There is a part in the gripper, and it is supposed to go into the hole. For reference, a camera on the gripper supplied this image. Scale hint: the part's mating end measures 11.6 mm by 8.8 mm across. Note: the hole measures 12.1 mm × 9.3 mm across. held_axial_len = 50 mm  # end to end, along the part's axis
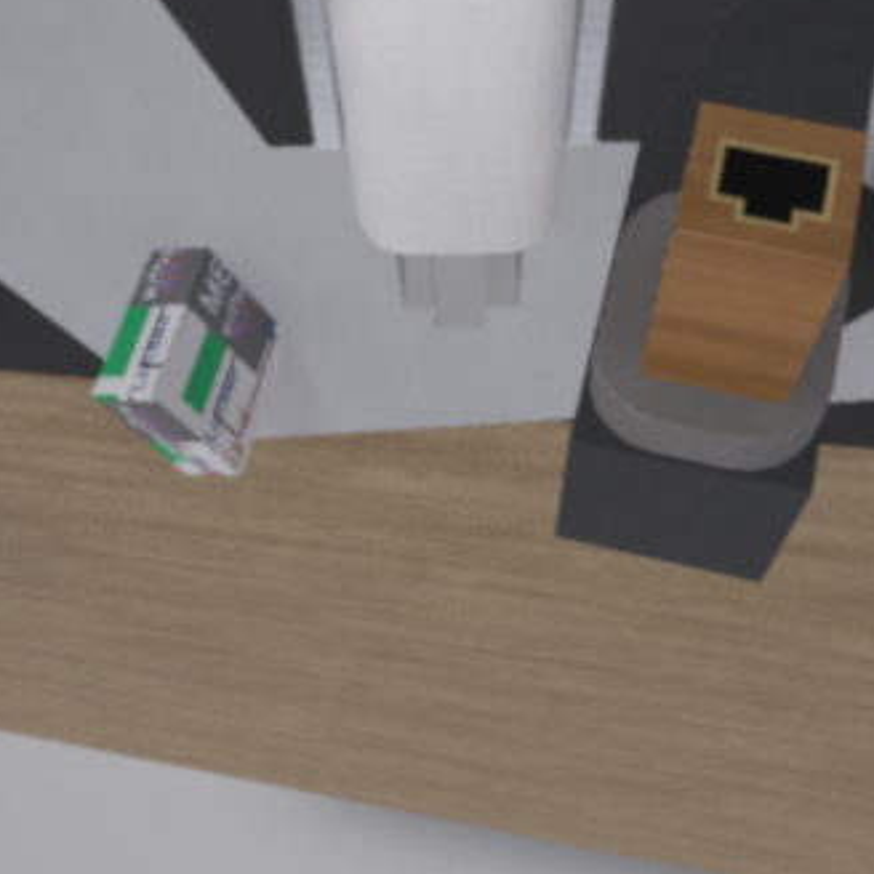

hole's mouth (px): (773, 179)
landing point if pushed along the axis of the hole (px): (461, 324)
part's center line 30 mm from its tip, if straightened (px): (458, 77)

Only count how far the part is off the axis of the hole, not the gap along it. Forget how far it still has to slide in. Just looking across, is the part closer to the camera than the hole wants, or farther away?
closer
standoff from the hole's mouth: 8.3 mm

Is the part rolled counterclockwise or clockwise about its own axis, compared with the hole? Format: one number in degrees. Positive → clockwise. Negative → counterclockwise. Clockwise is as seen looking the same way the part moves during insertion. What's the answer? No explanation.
-15

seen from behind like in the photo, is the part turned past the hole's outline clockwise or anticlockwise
anticlockwise

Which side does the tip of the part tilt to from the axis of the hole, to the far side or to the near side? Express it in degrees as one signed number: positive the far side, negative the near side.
+3

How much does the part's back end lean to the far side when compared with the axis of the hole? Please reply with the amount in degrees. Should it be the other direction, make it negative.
-3
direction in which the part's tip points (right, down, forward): [0.01, 0.37, 0.93]

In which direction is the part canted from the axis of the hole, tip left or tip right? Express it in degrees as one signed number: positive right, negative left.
0
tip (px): (460, 281)
